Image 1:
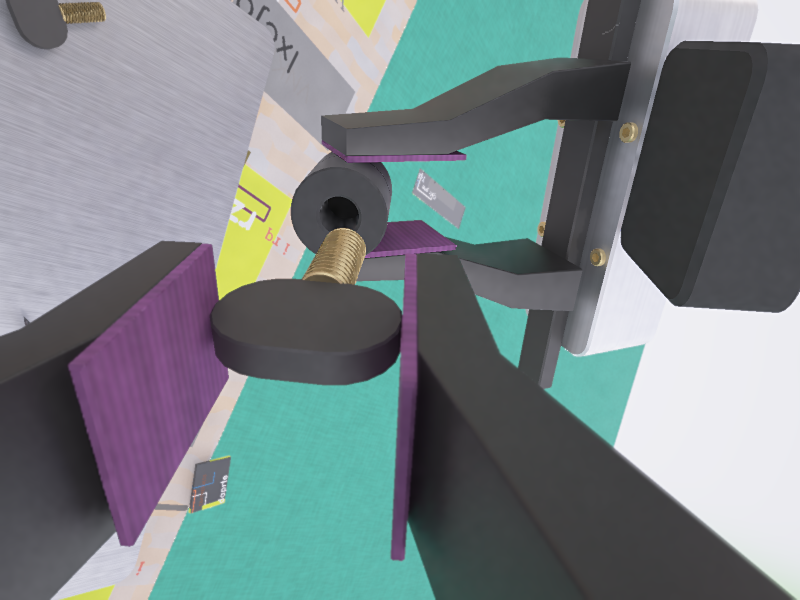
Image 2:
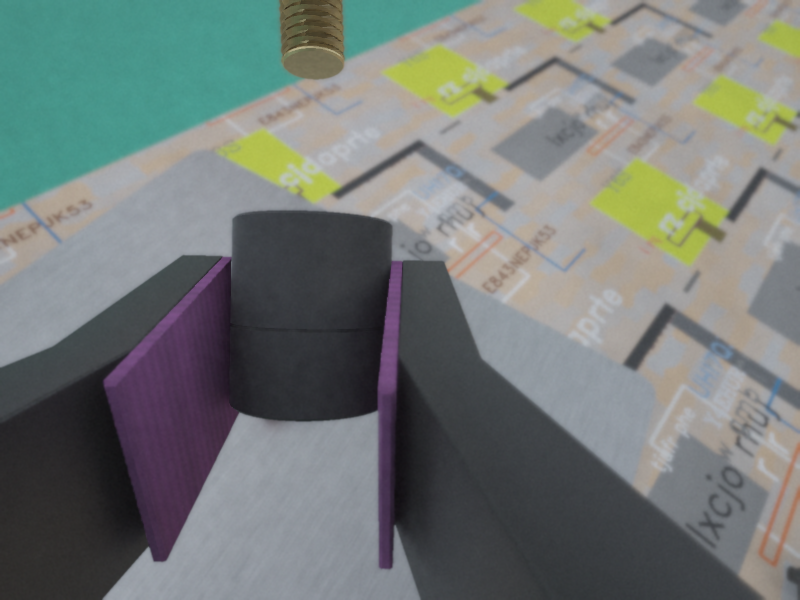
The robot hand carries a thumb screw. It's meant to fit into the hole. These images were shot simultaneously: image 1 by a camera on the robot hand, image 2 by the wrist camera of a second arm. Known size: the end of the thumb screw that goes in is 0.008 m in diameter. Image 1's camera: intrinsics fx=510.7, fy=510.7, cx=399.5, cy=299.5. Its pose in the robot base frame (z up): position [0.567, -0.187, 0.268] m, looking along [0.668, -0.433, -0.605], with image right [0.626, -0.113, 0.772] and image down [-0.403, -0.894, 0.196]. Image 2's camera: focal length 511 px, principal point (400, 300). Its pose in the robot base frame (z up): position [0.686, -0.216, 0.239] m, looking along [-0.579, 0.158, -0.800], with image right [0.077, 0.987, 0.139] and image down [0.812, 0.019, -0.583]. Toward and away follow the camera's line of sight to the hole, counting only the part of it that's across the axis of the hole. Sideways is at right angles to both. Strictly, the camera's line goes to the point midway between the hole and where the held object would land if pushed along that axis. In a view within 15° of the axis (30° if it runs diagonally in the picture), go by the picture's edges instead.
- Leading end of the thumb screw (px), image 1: (344, 247)
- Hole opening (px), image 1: (338, 216)
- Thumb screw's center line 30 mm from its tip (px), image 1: (300, 343)
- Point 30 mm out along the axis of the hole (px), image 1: (313, 272)
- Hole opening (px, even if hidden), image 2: (314, 221)
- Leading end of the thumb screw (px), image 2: (313, 66)
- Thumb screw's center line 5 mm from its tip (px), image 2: (312, 26)
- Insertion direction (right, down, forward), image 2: [-0.02, 1.00, 0.03]
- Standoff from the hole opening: 0.0187 m
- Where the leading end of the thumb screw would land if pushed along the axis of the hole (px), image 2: (310, 217)
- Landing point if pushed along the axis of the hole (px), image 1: (355, 217)

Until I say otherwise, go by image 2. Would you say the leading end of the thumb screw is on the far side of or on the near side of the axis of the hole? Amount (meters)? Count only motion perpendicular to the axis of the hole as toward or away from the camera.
Near side, 0.0036 m

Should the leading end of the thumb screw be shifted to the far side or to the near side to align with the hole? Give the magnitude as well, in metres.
Far side, 0.0036 m

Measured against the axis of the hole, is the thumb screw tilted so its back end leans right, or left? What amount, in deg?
Left, 3°

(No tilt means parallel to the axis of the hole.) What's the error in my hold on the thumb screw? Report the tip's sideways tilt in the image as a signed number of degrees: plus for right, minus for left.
3°

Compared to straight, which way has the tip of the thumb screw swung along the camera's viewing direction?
Toward the camera

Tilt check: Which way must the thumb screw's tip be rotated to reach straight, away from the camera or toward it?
The tip must be rotated 4° away from the camera.

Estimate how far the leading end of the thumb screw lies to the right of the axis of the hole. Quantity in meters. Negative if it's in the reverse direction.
-0.0005

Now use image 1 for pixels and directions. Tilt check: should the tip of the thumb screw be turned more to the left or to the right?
left

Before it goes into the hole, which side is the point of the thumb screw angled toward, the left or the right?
It's angled toward the right.
